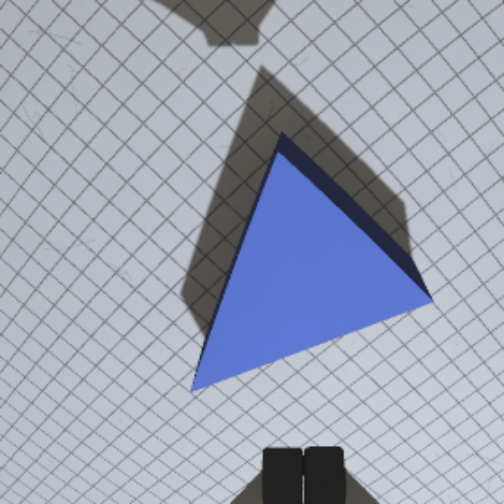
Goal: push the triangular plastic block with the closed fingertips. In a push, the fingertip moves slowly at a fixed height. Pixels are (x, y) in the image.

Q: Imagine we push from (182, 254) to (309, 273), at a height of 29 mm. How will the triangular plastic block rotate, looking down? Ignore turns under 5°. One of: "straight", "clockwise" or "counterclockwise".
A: straight

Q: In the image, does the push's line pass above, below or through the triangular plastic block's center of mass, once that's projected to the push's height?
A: Through it

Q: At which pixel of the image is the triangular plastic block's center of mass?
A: (297, 265)

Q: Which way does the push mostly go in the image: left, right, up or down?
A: right
